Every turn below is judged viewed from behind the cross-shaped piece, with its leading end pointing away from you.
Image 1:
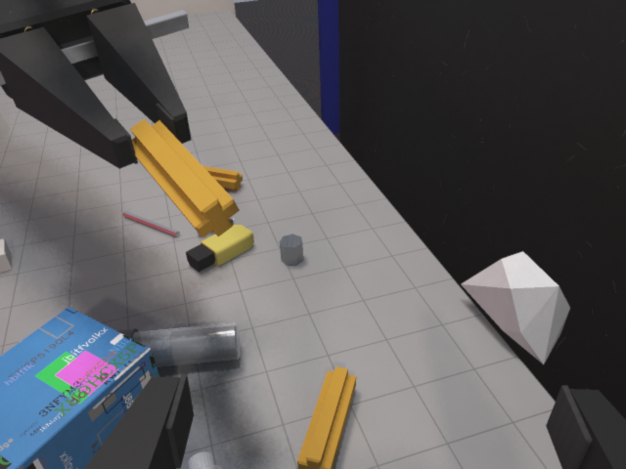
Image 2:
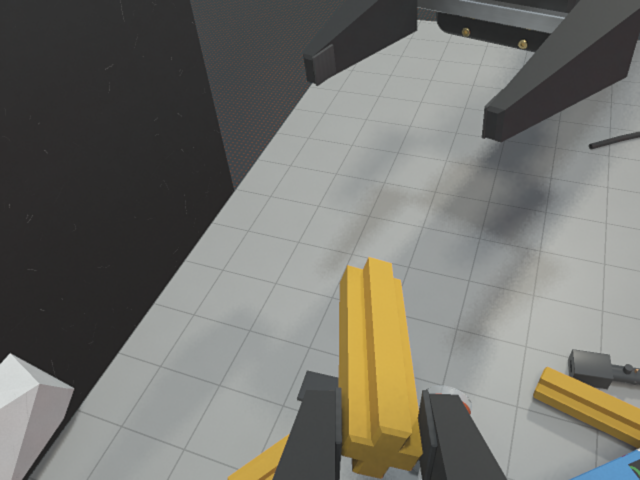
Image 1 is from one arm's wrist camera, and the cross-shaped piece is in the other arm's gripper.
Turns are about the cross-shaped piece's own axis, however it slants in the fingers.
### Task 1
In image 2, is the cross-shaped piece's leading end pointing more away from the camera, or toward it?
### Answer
Away

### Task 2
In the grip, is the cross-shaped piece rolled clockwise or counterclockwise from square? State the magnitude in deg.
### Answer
Clockwise, 16.9°
